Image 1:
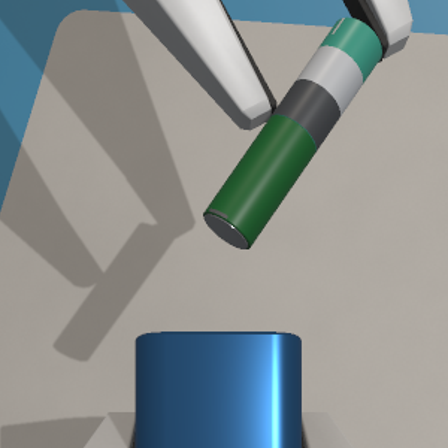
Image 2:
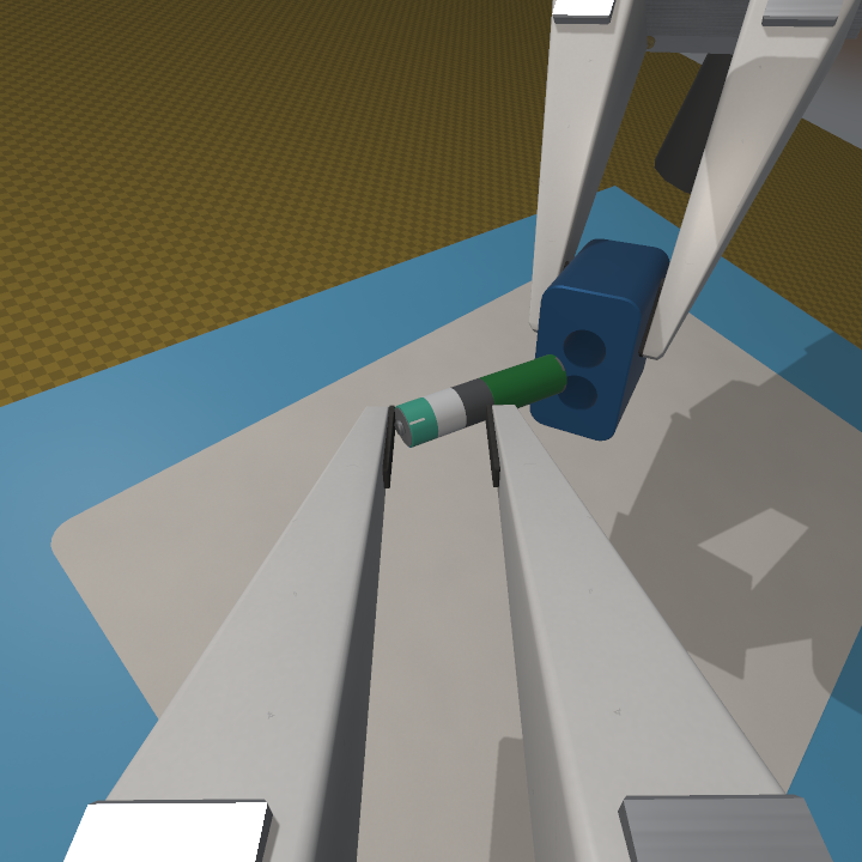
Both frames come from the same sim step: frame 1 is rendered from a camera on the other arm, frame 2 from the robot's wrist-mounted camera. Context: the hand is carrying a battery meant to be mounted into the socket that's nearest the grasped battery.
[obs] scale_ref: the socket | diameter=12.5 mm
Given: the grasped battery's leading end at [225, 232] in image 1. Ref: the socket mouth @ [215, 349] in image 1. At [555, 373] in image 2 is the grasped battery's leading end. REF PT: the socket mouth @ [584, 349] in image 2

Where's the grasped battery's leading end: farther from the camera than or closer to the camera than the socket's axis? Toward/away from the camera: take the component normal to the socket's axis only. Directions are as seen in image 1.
Closer
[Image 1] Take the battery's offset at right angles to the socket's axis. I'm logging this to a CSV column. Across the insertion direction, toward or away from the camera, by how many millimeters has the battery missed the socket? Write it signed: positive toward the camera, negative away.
3
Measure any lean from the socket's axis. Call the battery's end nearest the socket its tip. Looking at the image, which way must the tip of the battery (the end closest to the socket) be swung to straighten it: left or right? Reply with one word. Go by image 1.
right
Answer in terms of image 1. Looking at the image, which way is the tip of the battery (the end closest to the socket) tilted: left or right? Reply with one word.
left
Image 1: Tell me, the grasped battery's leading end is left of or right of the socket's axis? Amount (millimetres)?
2 mm right
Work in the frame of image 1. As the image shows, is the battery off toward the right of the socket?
Yes
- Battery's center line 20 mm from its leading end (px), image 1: [286, 144]
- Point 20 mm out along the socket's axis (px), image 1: [215, 243]
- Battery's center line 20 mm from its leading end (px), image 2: [489, 396]
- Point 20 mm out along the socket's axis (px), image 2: [561, 384]
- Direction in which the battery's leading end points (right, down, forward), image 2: [0.88, -0.32, 0.34]
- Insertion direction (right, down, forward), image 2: [0.47, -0.56, 0.68]
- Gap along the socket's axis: 21 mm
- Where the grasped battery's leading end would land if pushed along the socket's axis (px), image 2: [579, 337]
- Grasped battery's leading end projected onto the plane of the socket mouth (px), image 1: [225, 346]
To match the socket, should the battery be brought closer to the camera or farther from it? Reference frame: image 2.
Farther
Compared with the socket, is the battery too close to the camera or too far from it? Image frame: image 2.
Too close
